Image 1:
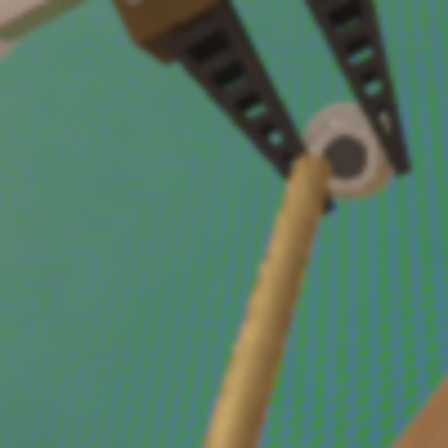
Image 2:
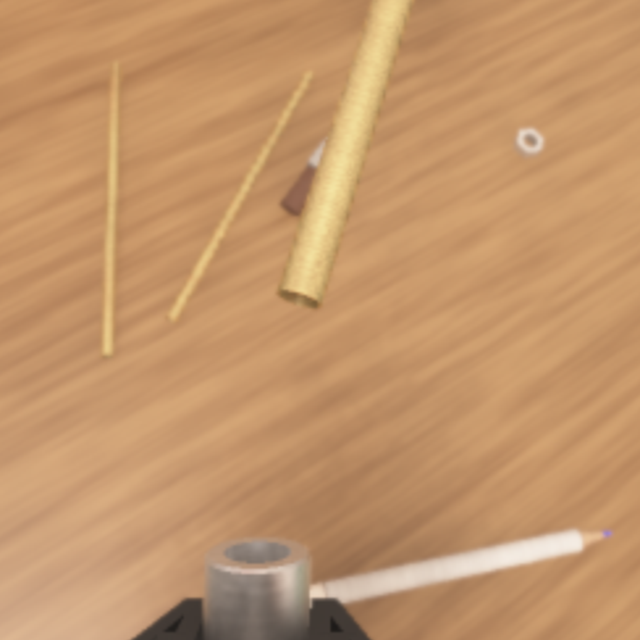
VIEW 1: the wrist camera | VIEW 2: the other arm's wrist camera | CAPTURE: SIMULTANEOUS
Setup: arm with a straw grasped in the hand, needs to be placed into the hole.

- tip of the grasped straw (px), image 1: [313, 170]
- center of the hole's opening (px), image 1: [345, 157]
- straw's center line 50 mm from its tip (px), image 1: [260, 346]
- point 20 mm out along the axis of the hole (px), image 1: [343, 160]
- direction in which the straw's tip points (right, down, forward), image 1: [0.23, -0.41, 0.88]
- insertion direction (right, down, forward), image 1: [0.15, -0.01, 0.99]
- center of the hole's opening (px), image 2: [257, 552]
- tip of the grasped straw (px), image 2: [298, 299]
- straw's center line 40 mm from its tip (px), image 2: [384, 29]
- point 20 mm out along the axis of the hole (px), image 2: [260, 377]
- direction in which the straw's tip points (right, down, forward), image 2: [-0.27, 0.87, -0.41]
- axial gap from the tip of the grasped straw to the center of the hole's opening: 29.2 mm
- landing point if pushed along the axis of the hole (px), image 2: [296, 554]
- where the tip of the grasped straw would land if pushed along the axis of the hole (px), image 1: [319, 165]
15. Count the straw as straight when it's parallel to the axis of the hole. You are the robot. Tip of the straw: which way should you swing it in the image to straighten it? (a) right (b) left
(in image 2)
a
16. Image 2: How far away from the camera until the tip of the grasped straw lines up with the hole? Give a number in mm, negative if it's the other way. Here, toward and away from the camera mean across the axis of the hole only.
1.1
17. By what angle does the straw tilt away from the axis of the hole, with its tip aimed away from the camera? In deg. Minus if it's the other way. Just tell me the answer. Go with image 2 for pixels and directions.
-18
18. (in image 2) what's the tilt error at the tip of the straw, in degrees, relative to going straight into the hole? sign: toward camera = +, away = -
+18°
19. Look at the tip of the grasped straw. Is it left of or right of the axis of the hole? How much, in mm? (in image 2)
right, 4.5 mm
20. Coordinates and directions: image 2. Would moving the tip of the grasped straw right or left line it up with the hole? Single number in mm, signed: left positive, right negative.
4.5
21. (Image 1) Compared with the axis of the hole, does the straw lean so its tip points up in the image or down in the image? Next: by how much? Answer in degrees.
up, 24°
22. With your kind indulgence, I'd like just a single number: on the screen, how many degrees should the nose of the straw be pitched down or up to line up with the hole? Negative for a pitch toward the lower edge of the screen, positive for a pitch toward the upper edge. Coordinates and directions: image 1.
-24°
